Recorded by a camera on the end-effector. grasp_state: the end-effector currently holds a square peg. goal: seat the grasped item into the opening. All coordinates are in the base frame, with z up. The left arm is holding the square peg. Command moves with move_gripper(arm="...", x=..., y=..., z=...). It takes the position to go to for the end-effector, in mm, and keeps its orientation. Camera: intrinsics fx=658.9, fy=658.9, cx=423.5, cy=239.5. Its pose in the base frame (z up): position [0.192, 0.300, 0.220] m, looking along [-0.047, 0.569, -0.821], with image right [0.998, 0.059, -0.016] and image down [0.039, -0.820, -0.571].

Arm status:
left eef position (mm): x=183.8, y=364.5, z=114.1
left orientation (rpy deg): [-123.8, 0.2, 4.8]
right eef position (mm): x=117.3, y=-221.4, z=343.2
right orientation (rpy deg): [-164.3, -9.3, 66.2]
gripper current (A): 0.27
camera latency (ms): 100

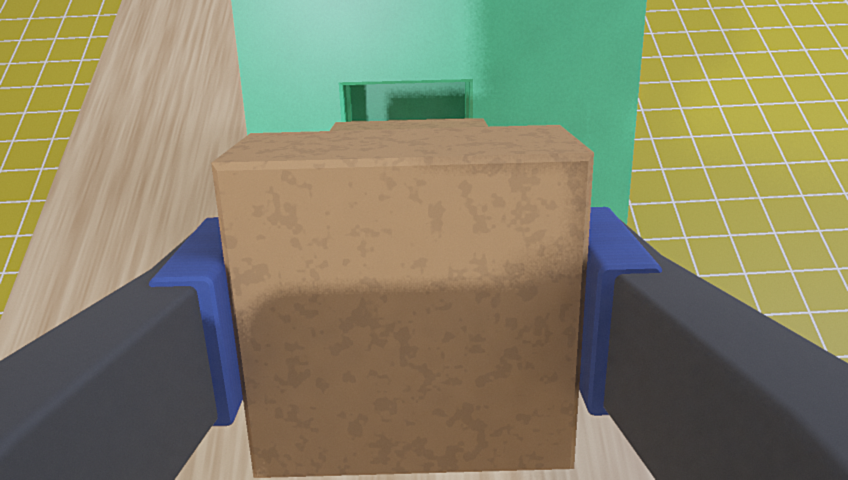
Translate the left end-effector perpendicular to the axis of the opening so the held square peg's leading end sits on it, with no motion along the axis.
move_gripper(arm="left", x=182.2, y=367.1, z=118.0)
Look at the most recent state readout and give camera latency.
100 ms
